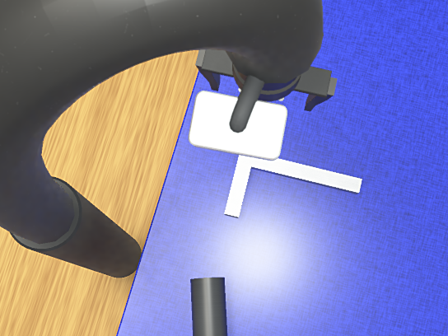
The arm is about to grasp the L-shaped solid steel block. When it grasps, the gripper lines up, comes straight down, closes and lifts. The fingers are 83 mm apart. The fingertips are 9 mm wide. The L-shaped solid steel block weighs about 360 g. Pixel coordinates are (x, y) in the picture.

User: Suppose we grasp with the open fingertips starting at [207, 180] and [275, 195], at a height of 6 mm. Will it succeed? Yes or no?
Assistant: Yes
